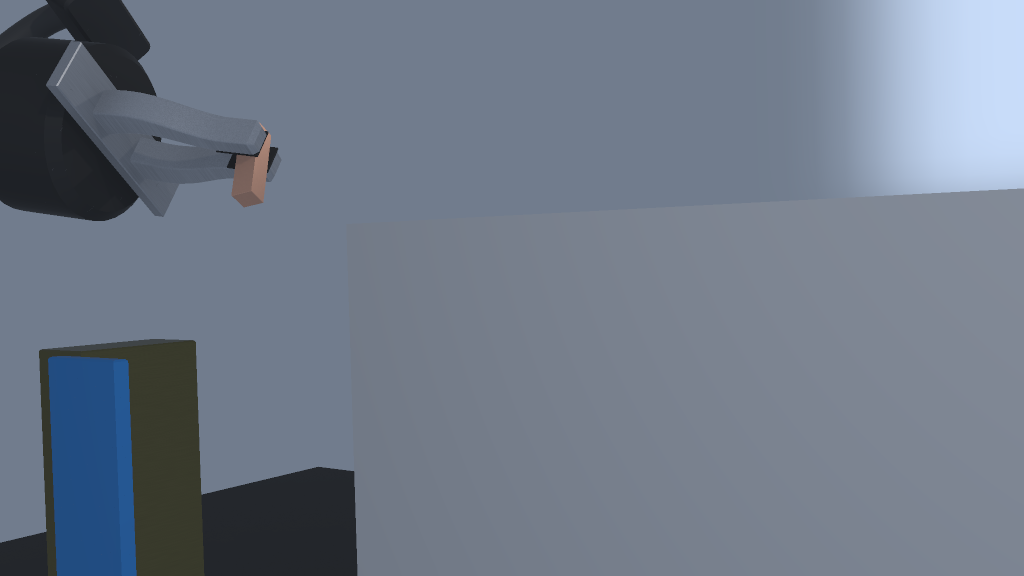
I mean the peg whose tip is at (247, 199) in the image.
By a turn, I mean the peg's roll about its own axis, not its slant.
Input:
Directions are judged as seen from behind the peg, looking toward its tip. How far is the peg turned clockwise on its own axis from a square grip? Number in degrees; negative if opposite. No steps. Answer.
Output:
10
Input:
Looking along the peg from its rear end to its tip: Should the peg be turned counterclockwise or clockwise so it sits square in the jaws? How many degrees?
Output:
counterclockwise, 10°
